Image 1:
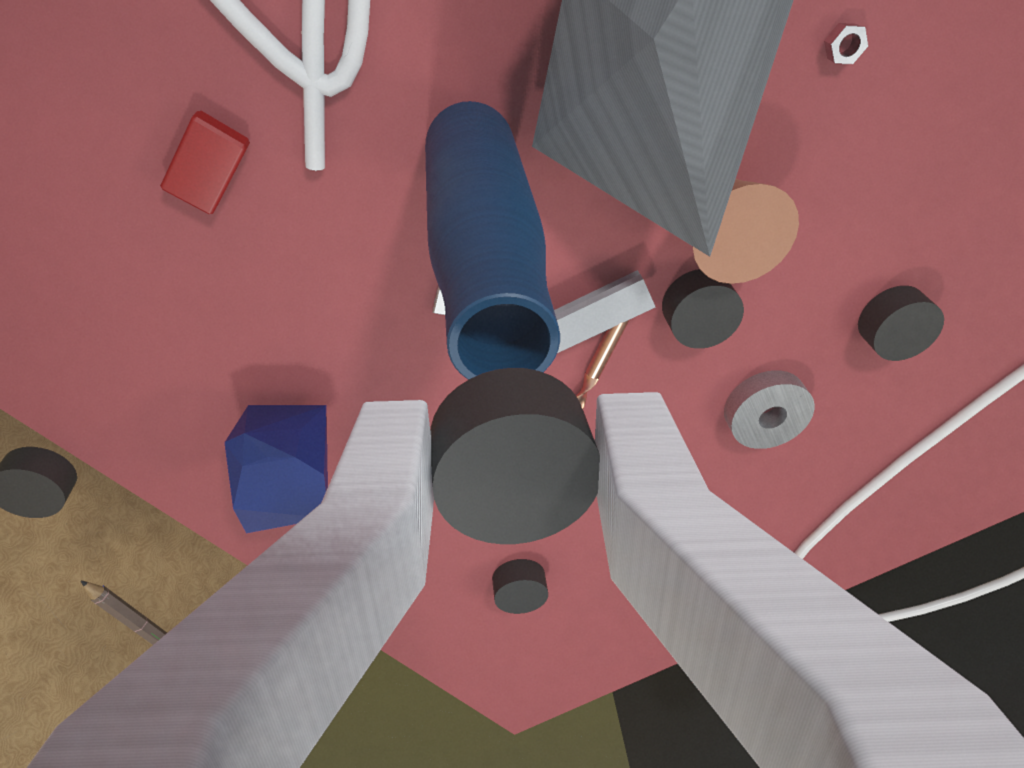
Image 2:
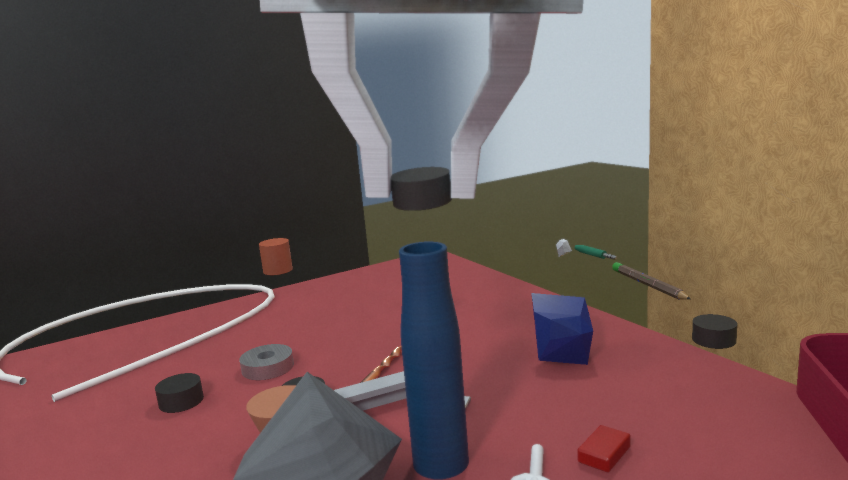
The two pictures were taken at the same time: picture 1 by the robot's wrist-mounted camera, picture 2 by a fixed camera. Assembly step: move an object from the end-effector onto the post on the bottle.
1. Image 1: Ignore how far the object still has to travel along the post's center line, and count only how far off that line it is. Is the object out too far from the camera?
Yes
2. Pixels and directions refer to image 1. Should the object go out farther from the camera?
No
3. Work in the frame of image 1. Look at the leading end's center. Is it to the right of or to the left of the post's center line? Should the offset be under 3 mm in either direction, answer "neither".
neither
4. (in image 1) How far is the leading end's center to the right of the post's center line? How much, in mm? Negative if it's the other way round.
-1.8
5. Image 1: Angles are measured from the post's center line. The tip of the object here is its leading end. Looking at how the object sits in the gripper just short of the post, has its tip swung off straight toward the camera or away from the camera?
Its tip has swung 3° away from the camera.
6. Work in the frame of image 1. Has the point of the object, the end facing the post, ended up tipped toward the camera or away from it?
Away from it
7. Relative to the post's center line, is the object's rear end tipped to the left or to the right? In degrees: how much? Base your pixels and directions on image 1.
2° right
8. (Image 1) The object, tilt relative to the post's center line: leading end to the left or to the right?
left
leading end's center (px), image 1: (508, 432)
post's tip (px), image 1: (504, 344)
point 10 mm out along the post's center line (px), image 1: (509, 377)
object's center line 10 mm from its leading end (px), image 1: (516, 473)
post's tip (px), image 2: (422, 248)
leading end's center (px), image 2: (422, 202)
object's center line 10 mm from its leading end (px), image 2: (420, 179)
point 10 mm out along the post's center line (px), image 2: (420, 225)
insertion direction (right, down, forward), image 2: [0.08, 0.96, 0.26]
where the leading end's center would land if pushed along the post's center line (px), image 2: (426, 245)
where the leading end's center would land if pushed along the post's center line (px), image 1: (497, 364)
